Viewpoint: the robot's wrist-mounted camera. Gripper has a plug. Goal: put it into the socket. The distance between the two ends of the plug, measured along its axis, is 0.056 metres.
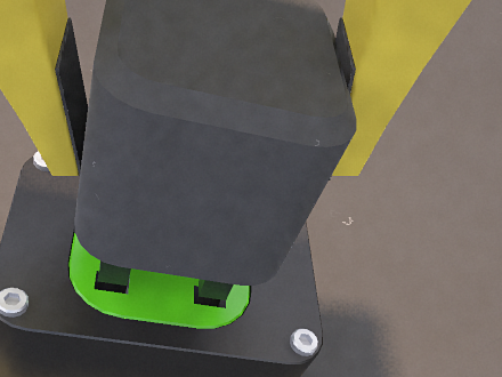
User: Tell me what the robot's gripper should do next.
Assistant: It's lined up and straight, so push it straight in.
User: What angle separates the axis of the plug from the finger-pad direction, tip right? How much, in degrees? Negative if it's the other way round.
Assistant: -14
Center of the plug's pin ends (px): (164, 252)
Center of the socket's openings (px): (163, 256)
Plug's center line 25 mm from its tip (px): (189, 171)
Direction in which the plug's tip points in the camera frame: [-0.25, 0.60, 0.76]
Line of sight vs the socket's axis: 41°
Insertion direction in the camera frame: [-0.25, 0.60, 0.76]
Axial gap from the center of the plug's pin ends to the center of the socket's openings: 1.7 mm
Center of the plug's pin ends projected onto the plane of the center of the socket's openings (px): (163, 256)
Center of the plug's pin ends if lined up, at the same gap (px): (165, 252)
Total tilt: 0°
